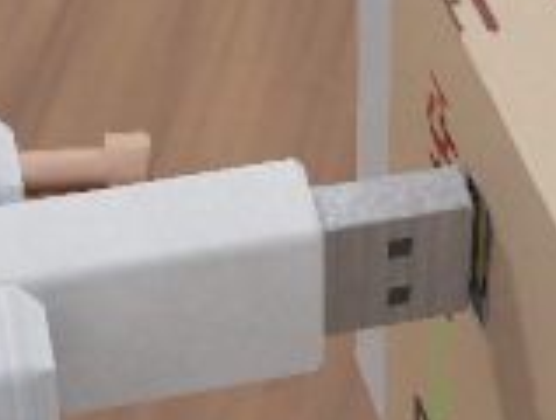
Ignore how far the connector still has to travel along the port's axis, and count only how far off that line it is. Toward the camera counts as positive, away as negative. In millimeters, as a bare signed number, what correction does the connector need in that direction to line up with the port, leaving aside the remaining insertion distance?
-4.2

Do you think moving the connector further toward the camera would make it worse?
Yes

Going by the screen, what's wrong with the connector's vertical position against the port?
It's high

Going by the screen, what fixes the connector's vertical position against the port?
Bring it lower

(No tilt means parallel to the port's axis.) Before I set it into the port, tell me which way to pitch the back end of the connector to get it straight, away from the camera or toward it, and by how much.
Toward the camera by 2°

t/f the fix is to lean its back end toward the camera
true

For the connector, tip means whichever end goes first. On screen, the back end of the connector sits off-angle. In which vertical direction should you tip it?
Down

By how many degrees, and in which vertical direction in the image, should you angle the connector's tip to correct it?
2° up
